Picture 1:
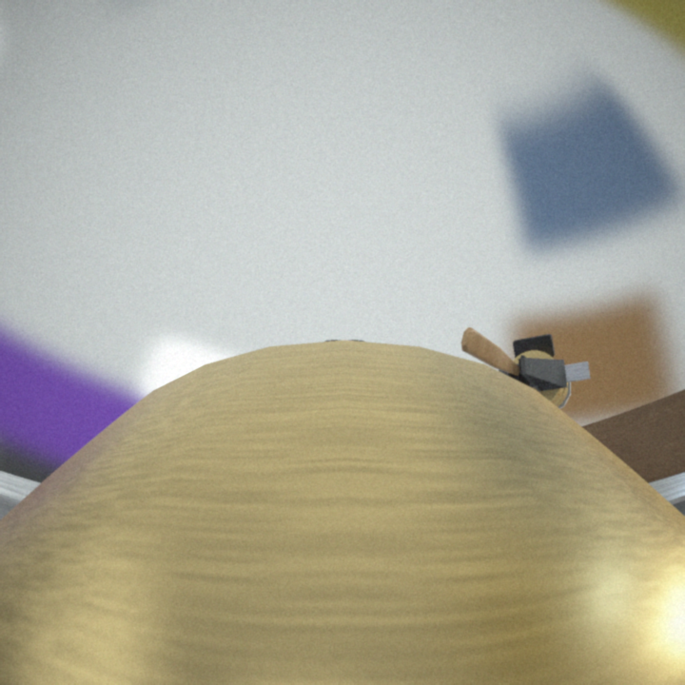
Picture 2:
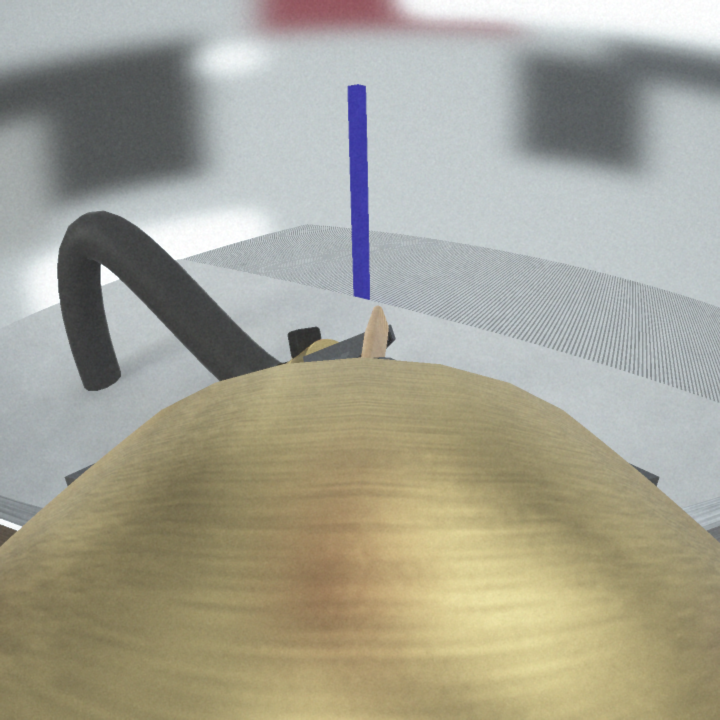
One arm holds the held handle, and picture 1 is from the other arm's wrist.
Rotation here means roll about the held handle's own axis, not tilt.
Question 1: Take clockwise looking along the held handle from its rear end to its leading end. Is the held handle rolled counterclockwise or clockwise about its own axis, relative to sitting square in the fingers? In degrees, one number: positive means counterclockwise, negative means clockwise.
20
